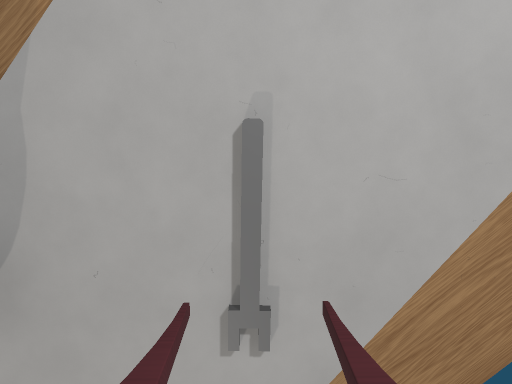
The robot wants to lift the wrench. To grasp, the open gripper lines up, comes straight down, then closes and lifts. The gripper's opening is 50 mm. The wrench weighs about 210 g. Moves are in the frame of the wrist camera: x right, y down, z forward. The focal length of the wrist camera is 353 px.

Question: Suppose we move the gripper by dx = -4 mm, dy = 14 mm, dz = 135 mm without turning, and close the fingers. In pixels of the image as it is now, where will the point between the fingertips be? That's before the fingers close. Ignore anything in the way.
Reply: (251, 267)

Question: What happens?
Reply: It's held firmly, and lifts cleanly.

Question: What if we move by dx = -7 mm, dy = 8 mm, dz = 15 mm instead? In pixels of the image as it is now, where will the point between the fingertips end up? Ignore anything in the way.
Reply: (239, 314)

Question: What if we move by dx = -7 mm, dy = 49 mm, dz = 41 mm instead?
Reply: (241, 379)

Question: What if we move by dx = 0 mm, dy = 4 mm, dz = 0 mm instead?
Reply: (256, 319)

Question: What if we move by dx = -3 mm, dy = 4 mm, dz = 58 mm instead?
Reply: (250, 279)
